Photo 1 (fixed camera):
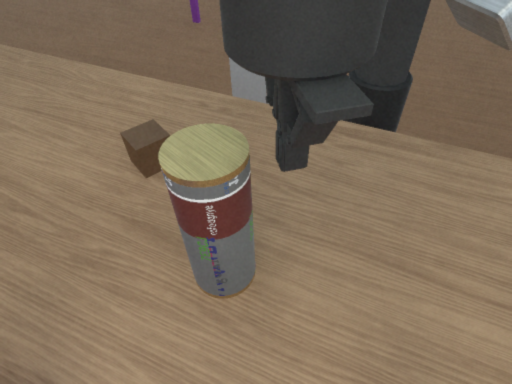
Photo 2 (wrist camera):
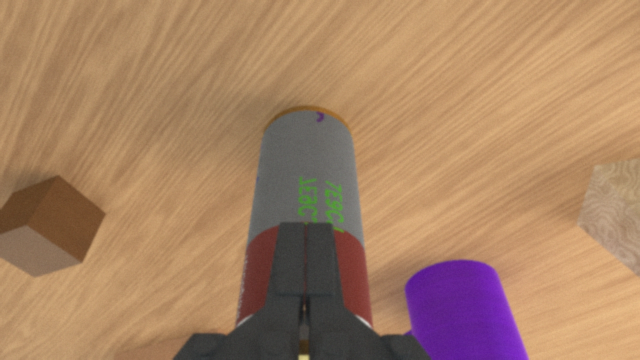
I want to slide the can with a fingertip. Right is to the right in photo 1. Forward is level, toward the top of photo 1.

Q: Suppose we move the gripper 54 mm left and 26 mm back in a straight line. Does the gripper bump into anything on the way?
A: Yes.
